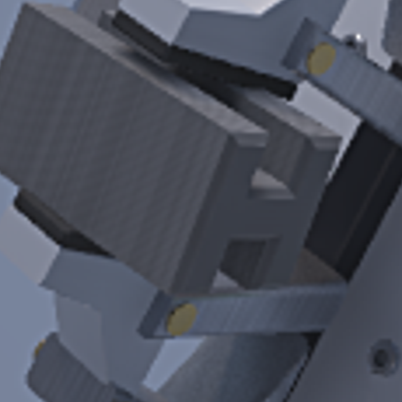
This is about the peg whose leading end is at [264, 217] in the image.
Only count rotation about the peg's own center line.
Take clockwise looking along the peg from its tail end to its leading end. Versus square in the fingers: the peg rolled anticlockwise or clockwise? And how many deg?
clockwise, 8.3°
